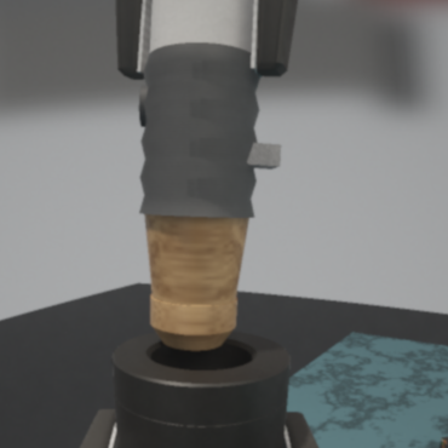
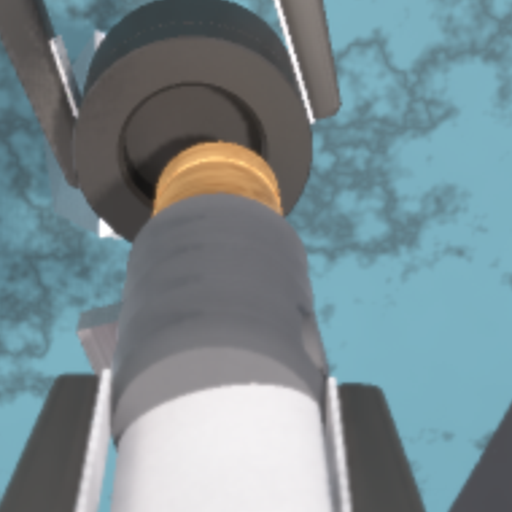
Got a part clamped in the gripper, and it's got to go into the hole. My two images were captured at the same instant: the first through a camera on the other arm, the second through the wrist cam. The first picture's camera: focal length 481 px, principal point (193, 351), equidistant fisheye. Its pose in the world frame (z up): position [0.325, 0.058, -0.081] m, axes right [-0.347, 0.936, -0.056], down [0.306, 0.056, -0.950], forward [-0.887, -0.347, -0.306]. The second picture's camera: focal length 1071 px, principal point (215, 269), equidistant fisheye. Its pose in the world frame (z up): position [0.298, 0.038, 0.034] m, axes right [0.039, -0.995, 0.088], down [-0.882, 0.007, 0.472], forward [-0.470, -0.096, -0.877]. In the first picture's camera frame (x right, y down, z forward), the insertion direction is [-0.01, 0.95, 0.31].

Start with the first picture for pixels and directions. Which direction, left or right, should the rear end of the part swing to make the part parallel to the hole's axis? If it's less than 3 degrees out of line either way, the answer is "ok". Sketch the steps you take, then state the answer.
Tip at (192, 340)
50 mm back along its center line: (201, 96)
If it were straight, that would be at (194, 97)
The difference has a component of 6.7 px right
At about 5.12 px/mm, that's 6.7 / 5.12 = 1.3 mm
Its rear end leans asin(1.3 / 50) = 1° that way, so its tip points left
Answer: ok

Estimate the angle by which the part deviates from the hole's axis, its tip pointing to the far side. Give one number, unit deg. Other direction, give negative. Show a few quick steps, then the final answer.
If it were straight, the part would be seen about 73° from end-on
It's seen about 73° from end-on
Its rear end leans 73 - 73 = 0°
Answer: 0

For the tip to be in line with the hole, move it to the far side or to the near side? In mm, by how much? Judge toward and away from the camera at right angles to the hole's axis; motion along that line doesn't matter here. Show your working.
The first picture: tip at (192, 340), hole at (201, 351)
The second picture: tip at (217, 187), hole at (192, 153)
Let g be the gap along the axis, d the offset away from the first picture's camera, and s the offset to the right in the first picture
s ≈ -1.9 mm
In the first picture it looks 2.2 mm out along the axis: 0.95 g + 0.31 d = 2.2
In the second picture it looks 5.1 mm out along the axis: 0.39 g + 0.88 d + 0.27 s = 5.1
Solving: g = 0.3 mm, d = 6.3 mm
Answer: 6.3 mm to the near side

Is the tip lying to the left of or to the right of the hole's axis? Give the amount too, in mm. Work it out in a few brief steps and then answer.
Tip at (192, 340), hole at (201, 351)
Gap along the axis ≈ 0.3 mm
Pushed straight in, it lands at (192, 342)
Its miss has a component of 9.1 px left
Scale that way ≈ 4.92 px/mm
Offset = 9.1 / 4.92 = 1.8 mm
Answer: 1.8 mm left
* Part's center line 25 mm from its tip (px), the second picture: (217, 271)
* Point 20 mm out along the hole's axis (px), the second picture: (193, 214)
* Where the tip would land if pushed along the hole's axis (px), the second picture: (217, 186)
